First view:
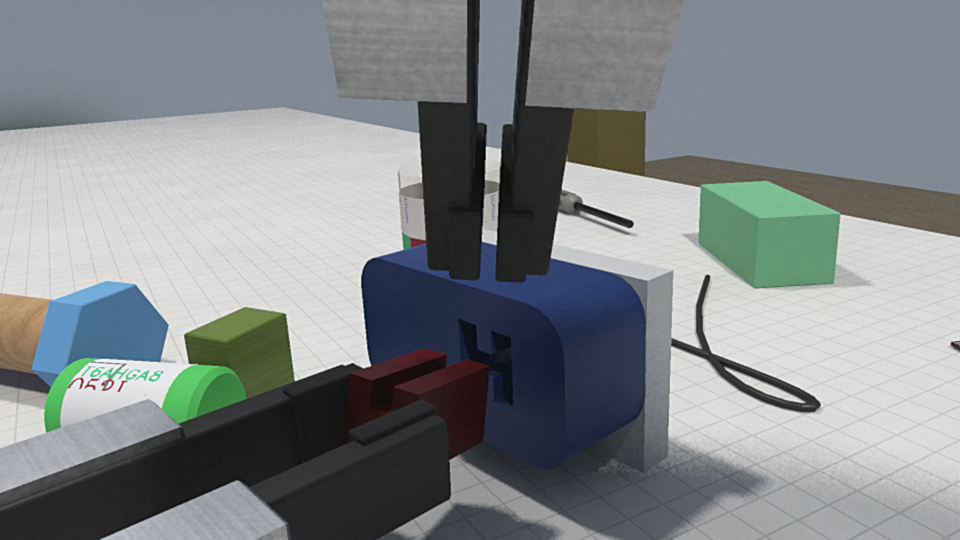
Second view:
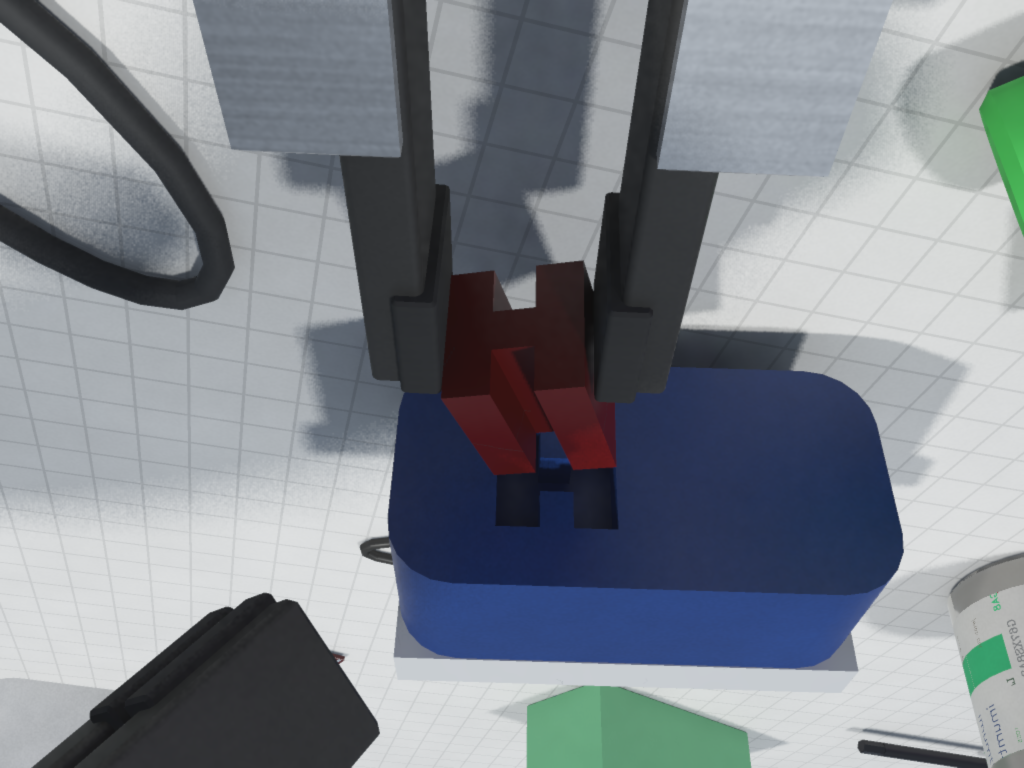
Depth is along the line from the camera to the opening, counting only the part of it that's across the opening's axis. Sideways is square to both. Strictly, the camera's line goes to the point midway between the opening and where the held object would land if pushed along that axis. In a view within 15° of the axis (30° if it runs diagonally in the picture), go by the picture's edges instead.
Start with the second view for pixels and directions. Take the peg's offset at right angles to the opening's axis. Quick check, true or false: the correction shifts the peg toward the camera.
True
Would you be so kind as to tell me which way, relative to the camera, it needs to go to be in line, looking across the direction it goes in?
Toward the camera
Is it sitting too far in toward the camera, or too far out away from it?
Too far out away from it
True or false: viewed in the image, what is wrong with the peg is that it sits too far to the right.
False
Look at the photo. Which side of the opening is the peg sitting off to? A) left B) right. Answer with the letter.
A
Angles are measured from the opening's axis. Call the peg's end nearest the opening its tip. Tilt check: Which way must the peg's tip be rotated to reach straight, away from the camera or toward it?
The tip must be rotated 11° toward the camera.
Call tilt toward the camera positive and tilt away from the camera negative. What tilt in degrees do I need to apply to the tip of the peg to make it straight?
+11°
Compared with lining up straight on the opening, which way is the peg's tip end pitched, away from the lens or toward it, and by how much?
Away from the lens, 11°
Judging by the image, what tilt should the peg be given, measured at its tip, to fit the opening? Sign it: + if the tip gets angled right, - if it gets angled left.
-14°
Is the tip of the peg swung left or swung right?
It's swung right.
